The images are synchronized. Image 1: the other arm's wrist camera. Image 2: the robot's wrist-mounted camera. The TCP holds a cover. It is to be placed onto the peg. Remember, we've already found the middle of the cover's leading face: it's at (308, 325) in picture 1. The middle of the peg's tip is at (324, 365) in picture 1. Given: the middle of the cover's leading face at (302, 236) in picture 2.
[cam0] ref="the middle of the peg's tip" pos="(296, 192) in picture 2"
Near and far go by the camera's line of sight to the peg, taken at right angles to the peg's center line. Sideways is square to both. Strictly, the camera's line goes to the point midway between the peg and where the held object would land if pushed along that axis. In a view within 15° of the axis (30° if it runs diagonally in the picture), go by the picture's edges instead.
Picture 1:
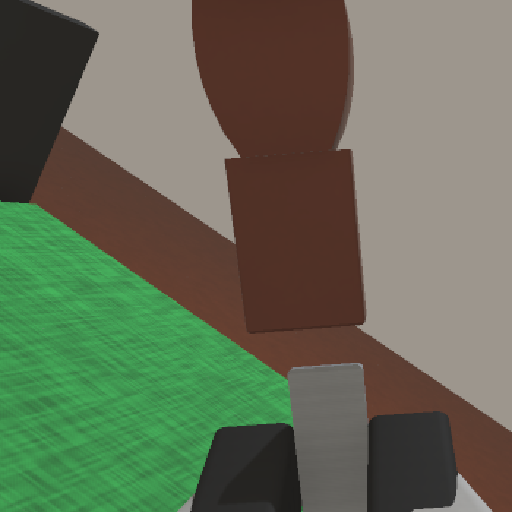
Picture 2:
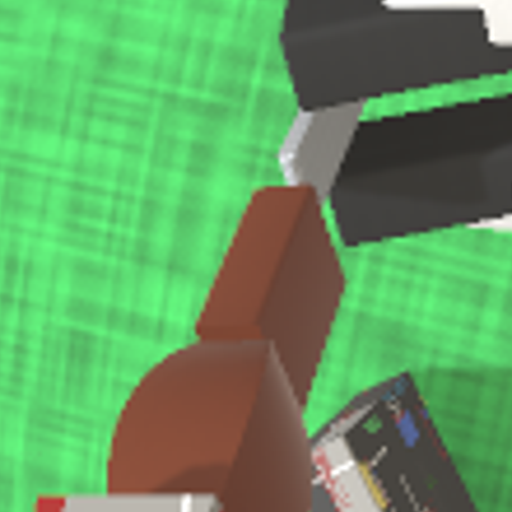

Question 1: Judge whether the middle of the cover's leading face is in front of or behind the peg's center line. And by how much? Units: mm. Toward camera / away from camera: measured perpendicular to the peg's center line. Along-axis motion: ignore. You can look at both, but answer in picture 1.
2 mm in front
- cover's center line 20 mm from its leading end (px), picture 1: (288, 136)
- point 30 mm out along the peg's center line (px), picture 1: (296, 88)
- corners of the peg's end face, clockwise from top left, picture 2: (281, 161), (290, 161), (310, 221), (302, 222)
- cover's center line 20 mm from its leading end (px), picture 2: (242, 393)
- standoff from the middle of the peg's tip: 5 mm
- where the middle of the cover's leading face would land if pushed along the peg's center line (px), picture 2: (316, 200)
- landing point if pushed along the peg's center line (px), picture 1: (313, 370)
